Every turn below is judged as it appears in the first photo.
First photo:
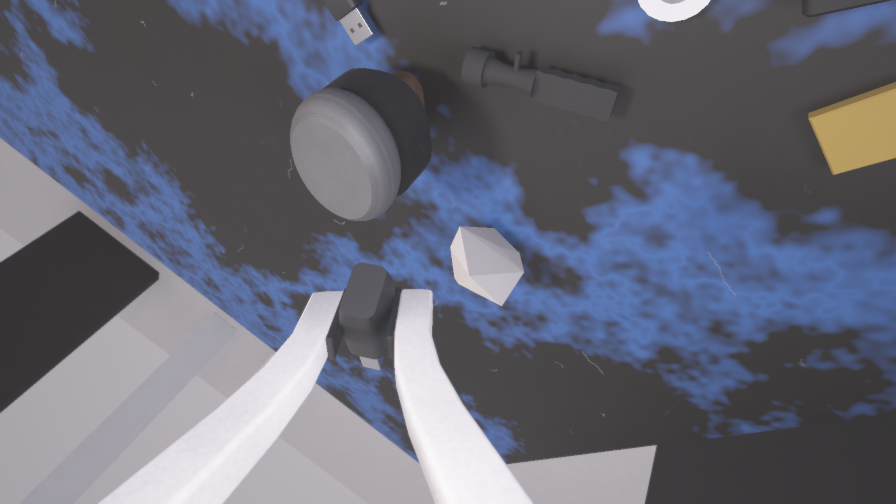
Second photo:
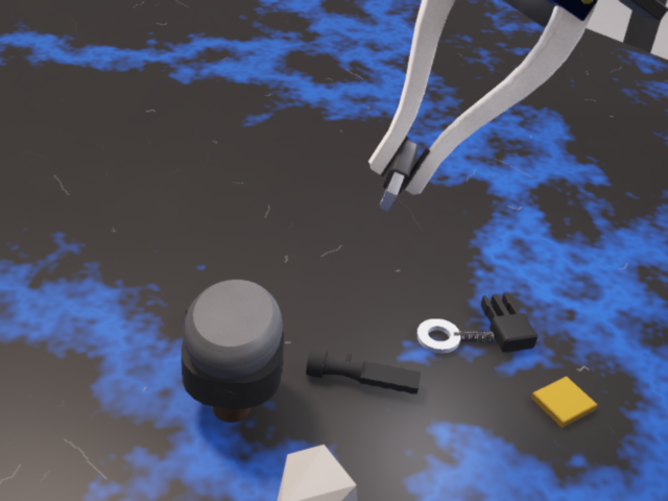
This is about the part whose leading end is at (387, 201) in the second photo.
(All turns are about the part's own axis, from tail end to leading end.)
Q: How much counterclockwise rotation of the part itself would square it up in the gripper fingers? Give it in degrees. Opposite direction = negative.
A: 13

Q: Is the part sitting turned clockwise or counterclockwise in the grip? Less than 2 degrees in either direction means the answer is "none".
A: Clockwise

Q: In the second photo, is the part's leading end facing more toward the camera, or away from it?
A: Toward

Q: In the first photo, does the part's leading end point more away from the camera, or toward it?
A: Away
